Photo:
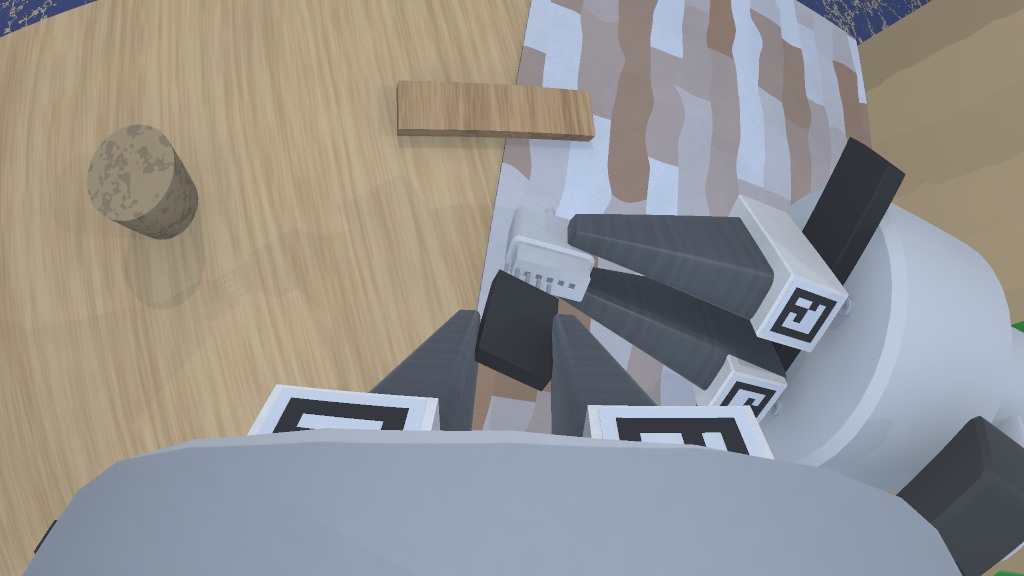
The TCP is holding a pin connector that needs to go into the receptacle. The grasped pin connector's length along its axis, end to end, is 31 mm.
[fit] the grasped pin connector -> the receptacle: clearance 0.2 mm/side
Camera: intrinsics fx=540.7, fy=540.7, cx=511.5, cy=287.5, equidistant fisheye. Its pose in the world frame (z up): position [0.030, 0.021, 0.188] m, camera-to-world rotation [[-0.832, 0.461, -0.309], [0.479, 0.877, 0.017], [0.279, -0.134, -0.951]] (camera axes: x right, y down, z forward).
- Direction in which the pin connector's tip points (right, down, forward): [0.12, -0.54, 0.83]

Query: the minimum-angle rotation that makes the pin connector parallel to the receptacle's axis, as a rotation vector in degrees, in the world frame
[-1, -3, 2]
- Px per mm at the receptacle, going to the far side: 3.9

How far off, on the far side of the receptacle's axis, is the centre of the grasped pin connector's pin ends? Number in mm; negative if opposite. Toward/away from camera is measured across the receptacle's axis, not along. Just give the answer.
-2

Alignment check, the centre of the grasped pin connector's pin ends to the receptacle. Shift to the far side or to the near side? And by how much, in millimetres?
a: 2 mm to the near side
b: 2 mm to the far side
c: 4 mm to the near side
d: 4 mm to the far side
b
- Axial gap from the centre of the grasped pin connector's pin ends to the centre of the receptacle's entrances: 0 mm

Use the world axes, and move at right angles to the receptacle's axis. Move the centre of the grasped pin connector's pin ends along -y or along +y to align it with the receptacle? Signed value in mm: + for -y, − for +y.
-4
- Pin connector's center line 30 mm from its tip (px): (511, 367)

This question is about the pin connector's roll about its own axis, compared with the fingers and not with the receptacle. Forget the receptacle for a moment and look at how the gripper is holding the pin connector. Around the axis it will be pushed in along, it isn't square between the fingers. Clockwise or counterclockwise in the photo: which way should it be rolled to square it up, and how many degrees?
counterclockwise, 25 degrees

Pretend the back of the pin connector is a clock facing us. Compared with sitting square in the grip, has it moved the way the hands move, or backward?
It has moved the way the hands move, 25°.

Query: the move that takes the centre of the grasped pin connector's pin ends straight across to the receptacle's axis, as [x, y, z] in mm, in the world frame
[-3.3, 3.6, 0.4]

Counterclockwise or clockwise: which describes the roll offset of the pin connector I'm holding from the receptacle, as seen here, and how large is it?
Clockwise, 12°.

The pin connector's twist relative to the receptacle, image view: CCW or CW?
CW
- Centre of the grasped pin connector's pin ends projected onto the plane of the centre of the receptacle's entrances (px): (528, 273)
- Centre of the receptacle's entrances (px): (549, 280)
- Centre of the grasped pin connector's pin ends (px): (528, 274)

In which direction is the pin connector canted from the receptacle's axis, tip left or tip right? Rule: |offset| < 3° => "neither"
Right

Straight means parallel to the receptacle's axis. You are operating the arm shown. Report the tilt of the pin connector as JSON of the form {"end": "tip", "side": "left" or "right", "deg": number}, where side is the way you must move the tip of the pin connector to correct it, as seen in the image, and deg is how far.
{"end": "tip", "side": "left", "deg": 4}

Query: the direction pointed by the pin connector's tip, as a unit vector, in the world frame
[-0.61, -0.40, -0.68]
